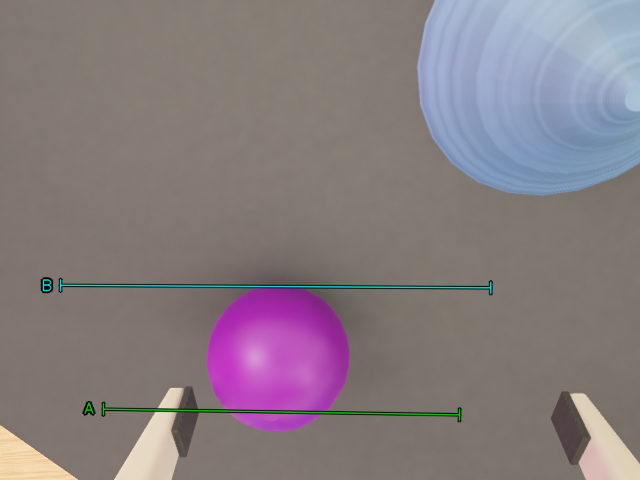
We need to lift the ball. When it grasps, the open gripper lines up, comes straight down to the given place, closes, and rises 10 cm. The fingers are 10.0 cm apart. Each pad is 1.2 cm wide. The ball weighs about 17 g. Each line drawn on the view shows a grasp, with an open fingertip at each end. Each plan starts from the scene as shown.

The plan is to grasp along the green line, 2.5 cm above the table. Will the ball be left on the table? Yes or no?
Yes

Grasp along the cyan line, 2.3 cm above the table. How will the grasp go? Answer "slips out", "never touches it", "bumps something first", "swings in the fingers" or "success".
never touches it
